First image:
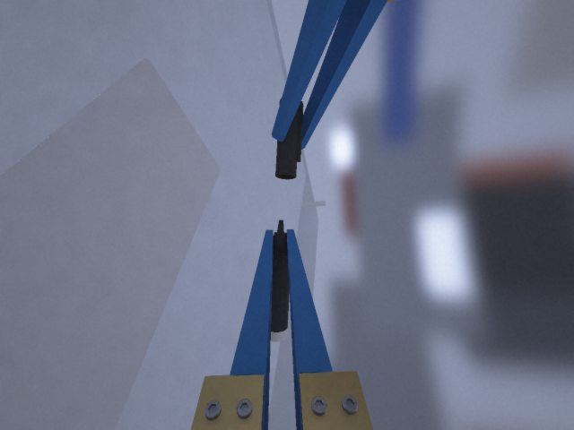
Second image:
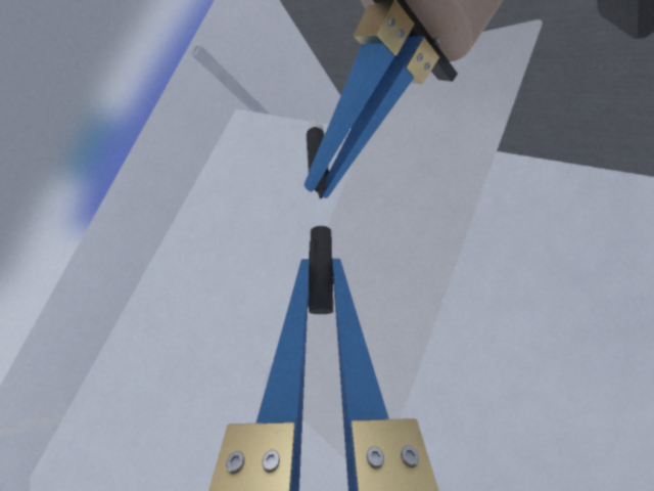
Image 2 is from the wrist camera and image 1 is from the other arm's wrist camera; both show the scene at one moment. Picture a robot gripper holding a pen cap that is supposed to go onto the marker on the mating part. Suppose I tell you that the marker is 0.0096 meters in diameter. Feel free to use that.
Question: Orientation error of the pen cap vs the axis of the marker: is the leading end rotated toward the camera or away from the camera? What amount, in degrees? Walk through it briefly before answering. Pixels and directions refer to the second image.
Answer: Leading end at (320, 230)
50 mm back along its center line: (321, 308)
If it were straight, that would be at (327, 306)
The difference has a component of 2.2 px away from the camera
At about 0.58 px/mm, that's 2.2 / 0.58 = 3.8 mm
Its back end leans asin(3.8 / 50) = 4° that way, so its leading end points toward the camera
Final answer: Toward, 4°
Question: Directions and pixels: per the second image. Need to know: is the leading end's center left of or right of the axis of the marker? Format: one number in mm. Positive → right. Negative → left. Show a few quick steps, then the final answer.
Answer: Leading end at (320, 230), marker at (320, 197)
Gap along the axis ≈ 28.5 mm
Pushed straight on, it lands at (318, 197)
Its miss has a component of 2.7 px left
Scale that way ≈ 1.42 px/mm
Offset = 2.7 / 1.42 = 1.9 mm
Final answer: -1.9
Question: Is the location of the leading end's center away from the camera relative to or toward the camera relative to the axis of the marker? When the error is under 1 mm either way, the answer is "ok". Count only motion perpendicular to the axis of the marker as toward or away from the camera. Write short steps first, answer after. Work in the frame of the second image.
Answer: The second image: leading end at (320, 230), marker at (320, 197)
The first image: leading end at (285, 176), marker at (281, 219)
Let g be the gap along the axis, d the offset away from the second image's camera, and s the offset to the right in the second image
s ≈ -1.9 mm
In the second image it looks 20.9 mm out along the axis: 0.74 g + 0.67 d = 20.9
In the first image it looks 28.5 mm out along the axis: 1.0 g + 0.03 d - 0.03 s = 28.5
Solving: g = 28.4 mm, d = -0.2 mm
Final answer: ok
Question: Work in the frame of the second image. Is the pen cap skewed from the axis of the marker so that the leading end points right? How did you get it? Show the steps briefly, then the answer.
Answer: Leading end at (320, 230)
50 mm back along its center line: (321, 308)
If it were straight, that would be at (327, 306)
The difference has a component of 6.4 px left
At about 1.82 px/mm, that's 6.4 / 1.82 = 3.5 mm
Its back end leans asin(3.5 / 50) = 4° that way, so its leading end points right
Final answer: Yes
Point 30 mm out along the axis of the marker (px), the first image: (283, 174)
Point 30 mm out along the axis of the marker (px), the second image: (324, 232)
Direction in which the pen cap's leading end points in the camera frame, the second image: [-0.01, -0.89, 0.46]
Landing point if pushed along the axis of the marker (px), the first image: (283, 219)
